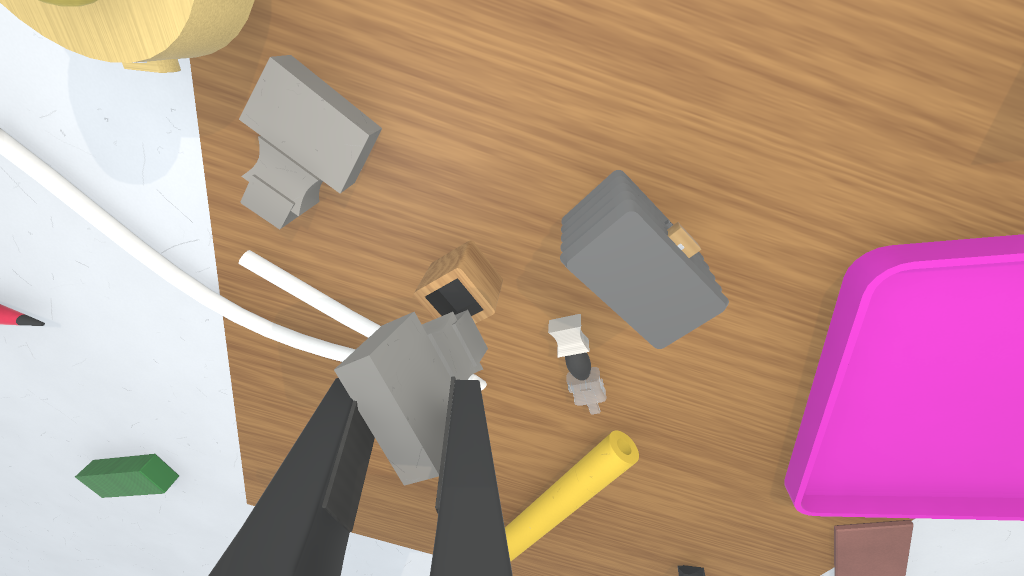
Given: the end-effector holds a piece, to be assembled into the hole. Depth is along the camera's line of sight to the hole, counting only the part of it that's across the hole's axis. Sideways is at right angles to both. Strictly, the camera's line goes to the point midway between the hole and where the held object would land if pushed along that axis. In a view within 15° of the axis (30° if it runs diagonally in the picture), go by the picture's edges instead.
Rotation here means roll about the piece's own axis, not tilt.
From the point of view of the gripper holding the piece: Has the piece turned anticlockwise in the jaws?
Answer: yes
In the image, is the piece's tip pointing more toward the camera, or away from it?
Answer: away
